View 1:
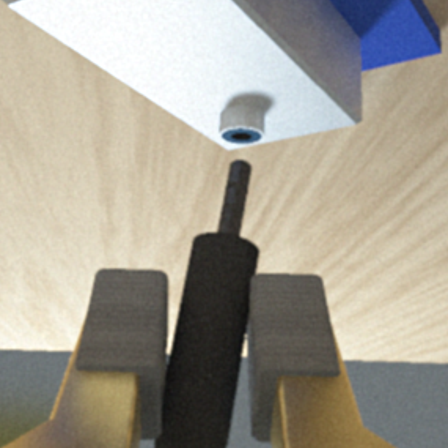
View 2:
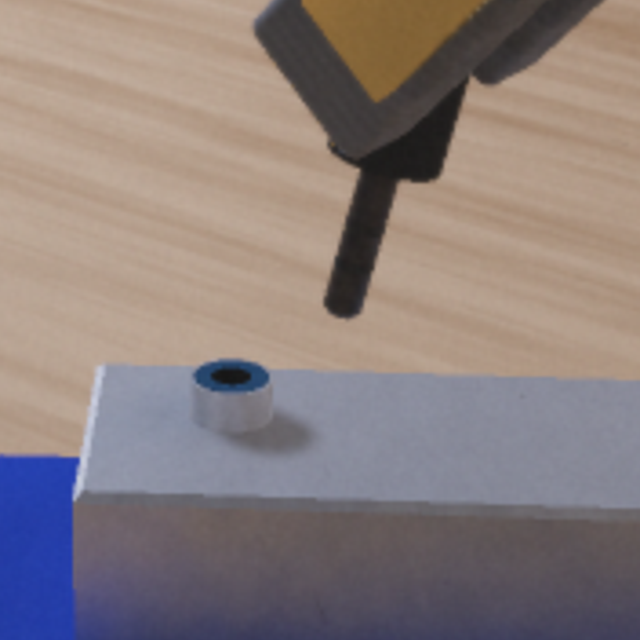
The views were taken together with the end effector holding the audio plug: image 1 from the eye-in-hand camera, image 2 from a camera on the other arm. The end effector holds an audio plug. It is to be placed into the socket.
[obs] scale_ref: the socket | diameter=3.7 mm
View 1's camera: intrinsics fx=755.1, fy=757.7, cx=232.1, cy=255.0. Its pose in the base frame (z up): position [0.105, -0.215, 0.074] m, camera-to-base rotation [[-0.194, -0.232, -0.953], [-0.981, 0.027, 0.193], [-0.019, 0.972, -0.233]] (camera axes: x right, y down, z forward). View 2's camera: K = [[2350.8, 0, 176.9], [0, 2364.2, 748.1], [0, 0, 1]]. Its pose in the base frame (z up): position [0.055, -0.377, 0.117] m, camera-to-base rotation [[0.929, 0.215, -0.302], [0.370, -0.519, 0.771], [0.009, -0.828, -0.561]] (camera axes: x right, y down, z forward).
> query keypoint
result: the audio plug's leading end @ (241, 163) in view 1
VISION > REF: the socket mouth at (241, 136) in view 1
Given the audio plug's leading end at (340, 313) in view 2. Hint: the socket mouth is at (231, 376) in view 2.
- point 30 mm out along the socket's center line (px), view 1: (238, 313)
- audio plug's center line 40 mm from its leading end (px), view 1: (192, 426)
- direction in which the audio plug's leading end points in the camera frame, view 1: [0.16, -0.91, 0.39]
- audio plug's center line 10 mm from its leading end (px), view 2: (371, 204)
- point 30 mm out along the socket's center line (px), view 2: (239, 47)
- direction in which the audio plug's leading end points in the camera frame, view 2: [-0.23, 0.82, 0.52]
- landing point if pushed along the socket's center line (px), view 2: (335, 406)
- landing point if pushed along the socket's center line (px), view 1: (242, 108)
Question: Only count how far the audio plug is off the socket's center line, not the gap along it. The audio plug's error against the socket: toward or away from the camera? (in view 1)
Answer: Toward
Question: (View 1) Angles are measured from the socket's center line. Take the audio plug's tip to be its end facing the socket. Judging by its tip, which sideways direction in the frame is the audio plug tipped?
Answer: Right
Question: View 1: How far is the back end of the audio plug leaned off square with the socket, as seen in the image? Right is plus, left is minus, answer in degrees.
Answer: -8°
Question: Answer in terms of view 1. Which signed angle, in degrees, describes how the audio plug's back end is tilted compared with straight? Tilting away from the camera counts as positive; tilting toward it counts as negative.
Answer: -10°
